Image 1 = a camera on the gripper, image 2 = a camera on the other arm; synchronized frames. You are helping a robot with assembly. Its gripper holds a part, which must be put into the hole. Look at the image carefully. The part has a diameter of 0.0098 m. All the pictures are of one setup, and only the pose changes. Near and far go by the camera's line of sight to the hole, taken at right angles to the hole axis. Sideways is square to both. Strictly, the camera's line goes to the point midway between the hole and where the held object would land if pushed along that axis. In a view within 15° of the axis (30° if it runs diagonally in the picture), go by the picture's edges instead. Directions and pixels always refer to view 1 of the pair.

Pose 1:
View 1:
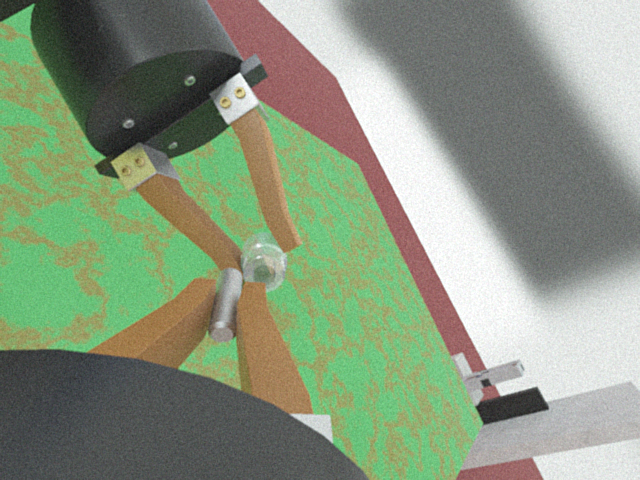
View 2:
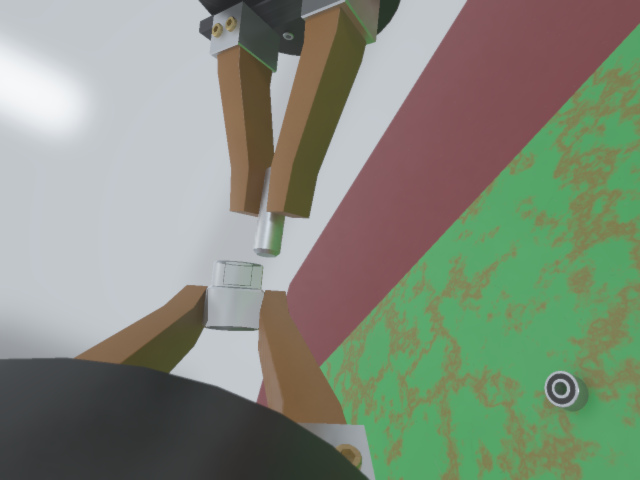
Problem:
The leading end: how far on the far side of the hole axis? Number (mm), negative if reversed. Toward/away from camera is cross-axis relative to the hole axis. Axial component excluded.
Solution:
-0.1
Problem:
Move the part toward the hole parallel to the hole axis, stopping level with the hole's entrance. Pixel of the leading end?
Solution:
(231, 272)
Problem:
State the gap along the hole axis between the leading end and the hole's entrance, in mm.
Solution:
2.8 mm

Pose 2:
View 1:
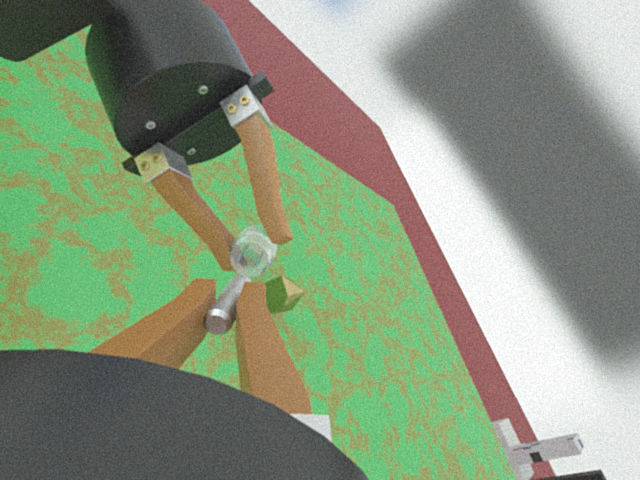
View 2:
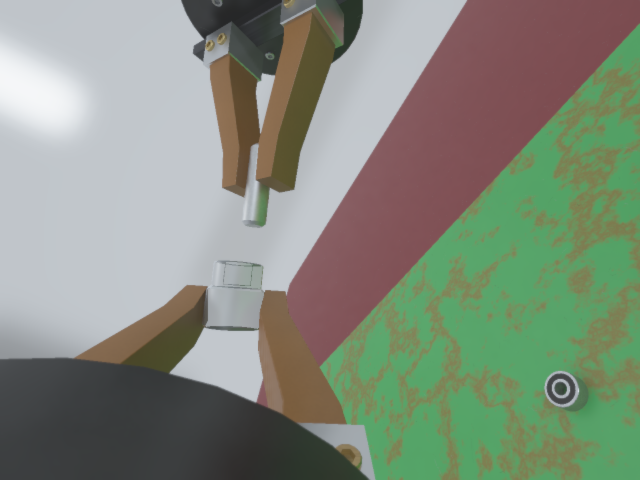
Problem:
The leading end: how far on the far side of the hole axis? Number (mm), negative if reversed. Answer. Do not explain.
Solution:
+5.0
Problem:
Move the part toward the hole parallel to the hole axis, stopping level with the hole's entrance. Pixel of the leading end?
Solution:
(248, 269)
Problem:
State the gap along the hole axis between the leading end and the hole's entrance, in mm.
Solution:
16.1 mm
